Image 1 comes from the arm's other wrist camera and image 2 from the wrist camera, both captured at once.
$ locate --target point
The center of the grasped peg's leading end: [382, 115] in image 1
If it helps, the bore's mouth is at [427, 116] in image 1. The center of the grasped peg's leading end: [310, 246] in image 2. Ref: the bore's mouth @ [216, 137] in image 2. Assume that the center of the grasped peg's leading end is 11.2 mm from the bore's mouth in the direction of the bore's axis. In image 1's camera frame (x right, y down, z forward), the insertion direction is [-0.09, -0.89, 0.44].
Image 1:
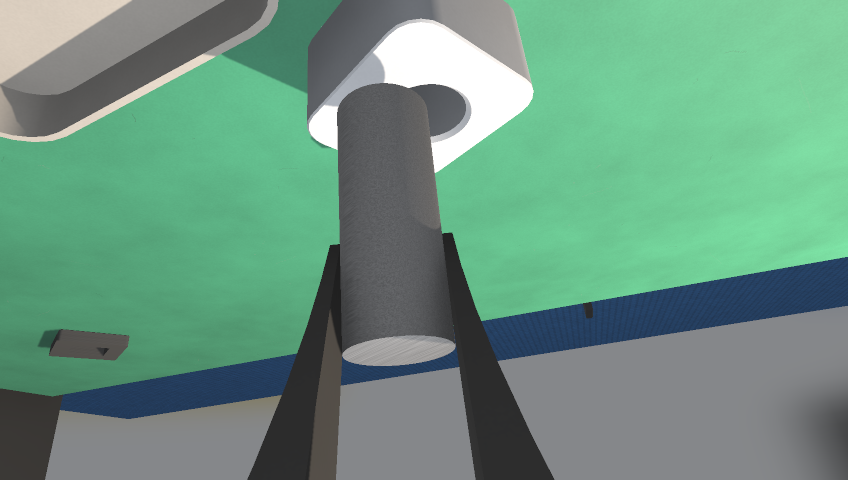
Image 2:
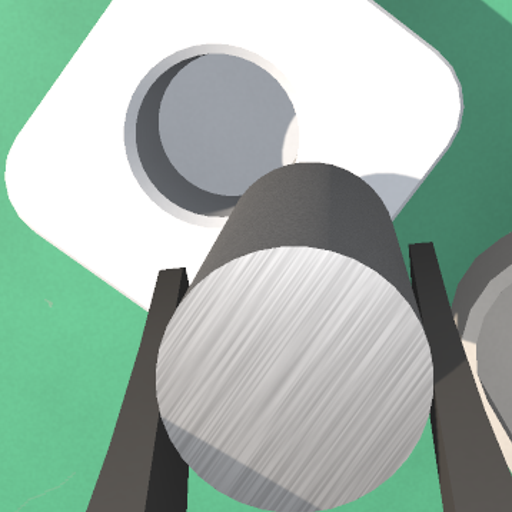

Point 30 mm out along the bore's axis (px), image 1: [437, 201]
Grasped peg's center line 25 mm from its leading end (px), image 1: [388, 196]
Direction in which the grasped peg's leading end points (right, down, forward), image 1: [-0.09, -0.89, 0.44]
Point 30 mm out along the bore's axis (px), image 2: [191, 159]
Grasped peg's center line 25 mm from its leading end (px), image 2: [306, 285]
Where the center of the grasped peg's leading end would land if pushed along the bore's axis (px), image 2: [312, 233]
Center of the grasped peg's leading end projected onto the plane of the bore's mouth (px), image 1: [380, 83]
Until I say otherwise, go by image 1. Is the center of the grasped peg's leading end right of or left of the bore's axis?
Left
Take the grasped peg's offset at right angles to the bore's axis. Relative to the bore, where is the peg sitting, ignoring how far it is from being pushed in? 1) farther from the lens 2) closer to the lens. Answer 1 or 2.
2
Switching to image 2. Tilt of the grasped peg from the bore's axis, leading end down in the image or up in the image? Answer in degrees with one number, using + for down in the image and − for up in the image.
0
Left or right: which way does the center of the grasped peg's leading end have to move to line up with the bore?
Left
